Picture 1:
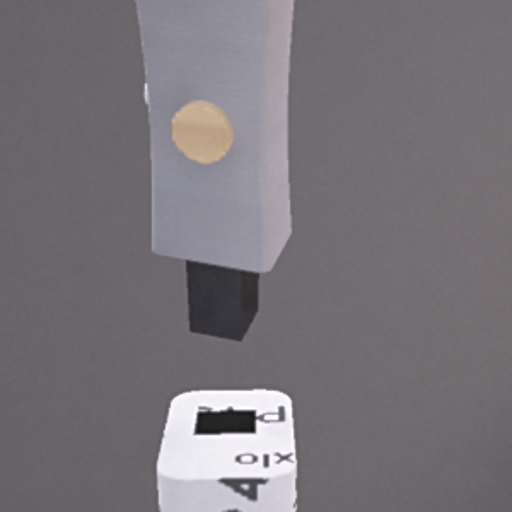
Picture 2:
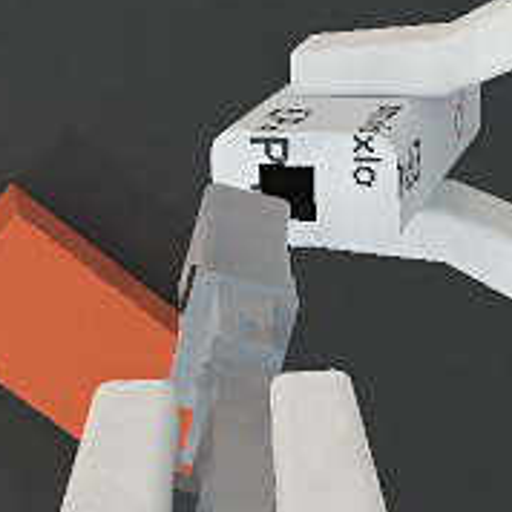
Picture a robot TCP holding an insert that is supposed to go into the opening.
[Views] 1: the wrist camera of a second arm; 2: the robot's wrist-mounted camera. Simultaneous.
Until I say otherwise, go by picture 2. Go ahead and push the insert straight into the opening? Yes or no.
No. Swing the insert's back end 19° left, pivoting on its leading end. Roll it 17° counterclockwise, as seen from its back end. Move the insert 3 mm right. Then push it straight in.
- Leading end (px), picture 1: (224, 322)
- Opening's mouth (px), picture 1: (225, 422)
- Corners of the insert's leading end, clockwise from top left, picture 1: (208, 302), (258, 311), (242, 343), (189, 332)
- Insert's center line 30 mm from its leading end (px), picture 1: (219, 89)
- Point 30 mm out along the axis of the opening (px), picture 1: (219, 180)
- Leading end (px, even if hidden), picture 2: (235, 218)
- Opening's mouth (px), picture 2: (287, 192)
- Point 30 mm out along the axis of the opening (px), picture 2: (208, 267)
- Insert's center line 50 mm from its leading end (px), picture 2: (231, 370)
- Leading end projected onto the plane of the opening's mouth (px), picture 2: (266, 191)
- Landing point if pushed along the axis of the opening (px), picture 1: (227, 412)
